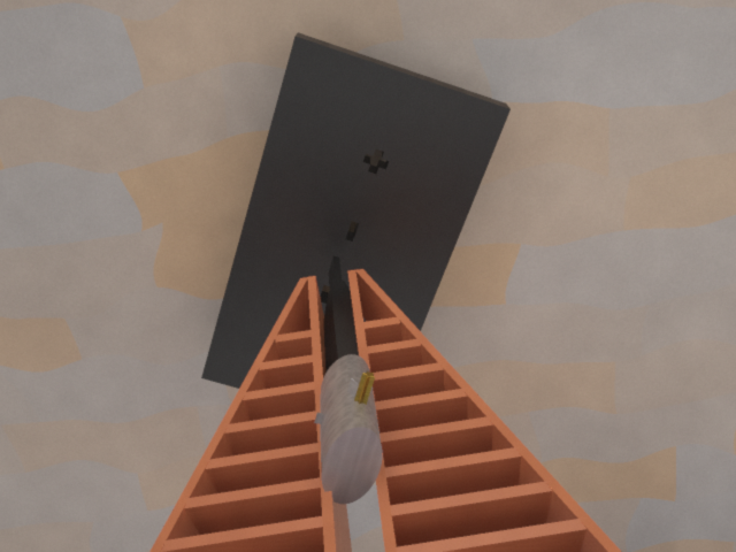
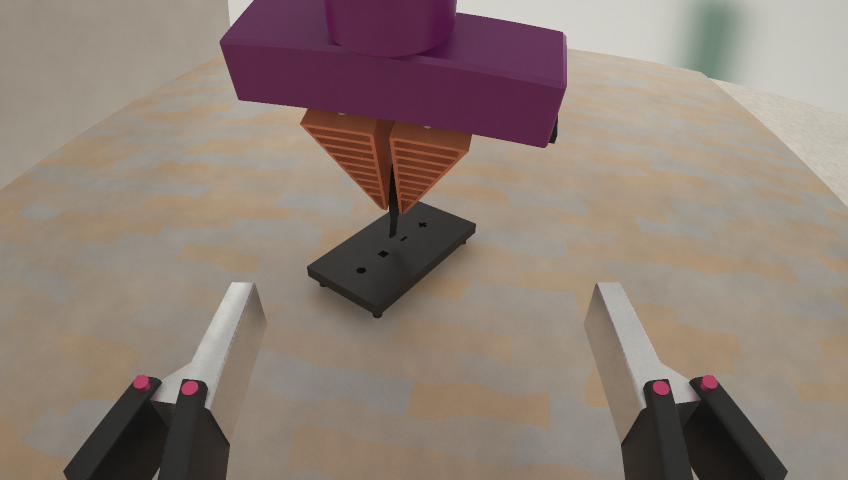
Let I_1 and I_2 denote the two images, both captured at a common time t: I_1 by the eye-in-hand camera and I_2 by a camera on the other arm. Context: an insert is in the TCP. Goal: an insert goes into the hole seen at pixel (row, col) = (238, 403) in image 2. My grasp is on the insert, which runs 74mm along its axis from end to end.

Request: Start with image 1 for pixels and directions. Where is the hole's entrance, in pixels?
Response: (352, 231)
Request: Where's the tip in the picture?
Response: (333, 264)
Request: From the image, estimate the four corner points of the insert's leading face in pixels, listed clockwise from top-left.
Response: (333, 255), (339, 256), (334, 274), (328, 272)
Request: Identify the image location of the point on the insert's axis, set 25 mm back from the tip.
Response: (338, 312)
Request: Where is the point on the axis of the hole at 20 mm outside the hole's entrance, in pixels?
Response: (349, 265)
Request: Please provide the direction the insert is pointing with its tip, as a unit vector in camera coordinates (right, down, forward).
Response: [-0.08, -0.40, 0.91]
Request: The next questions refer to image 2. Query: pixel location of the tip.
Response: (392, 236)
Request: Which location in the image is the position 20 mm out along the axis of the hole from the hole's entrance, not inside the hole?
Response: (403, 208)
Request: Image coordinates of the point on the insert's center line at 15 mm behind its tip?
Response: (394, 213)
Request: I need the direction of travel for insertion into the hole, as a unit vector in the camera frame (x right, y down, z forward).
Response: [-0.02, 0.82, 0.58]
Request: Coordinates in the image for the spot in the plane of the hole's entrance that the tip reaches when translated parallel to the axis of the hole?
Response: (392, 243)
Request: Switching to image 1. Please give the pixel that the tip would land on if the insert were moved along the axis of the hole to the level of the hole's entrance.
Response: (335, 256)
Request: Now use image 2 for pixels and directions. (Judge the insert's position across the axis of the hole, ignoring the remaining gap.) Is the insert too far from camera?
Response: No
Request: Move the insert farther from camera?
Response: Yes
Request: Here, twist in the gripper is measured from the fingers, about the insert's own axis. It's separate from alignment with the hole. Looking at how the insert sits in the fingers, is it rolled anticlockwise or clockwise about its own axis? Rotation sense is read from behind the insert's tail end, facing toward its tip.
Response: clockwise
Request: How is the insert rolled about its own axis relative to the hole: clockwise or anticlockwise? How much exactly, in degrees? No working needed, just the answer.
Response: 3° anticlockwise
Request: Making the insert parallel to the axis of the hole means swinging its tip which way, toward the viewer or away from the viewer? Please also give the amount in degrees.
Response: 1° toward
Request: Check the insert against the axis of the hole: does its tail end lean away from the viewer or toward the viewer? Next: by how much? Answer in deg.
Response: 1° toward
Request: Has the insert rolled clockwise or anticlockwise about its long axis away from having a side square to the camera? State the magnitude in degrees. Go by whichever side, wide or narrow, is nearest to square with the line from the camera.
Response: Can't tell exactly from this view: somewhere between 67° clockwise and 17° clockwise. A closer look or another angle would help.
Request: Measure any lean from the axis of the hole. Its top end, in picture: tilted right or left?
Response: right
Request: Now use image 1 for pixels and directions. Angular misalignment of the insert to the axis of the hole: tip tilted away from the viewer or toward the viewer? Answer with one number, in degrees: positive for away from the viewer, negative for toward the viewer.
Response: 1
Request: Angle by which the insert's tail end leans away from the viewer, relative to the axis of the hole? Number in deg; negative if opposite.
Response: -1
